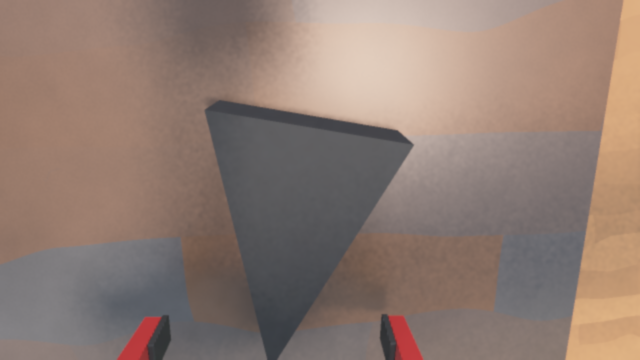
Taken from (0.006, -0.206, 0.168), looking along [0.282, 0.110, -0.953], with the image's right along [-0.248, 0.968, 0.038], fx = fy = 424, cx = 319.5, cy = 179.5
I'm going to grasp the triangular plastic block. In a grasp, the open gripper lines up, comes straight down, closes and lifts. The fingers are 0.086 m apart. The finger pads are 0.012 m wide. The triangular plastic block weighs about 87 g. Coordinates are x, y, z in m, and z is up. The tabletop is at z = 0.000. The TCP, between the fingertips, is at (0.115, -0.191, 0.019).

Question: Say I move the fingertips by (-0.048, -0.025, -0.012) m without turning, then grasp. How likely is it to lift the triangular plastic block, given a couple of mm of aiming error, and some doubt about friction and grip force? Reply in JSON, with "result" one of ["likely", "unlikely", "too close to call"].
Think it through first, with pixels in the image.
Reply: Open fingertips: (133, 195) and (350, 196)
Their height above the table: 0.007 m
Way in: a finger hits the triangular plastic block at (362, 200).
Answer: {"result": "unlikely"}

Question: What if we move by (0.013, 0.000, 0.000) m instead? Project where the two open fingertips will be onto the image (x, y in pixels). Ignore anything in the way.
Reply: (165, 354) and (371, 352)
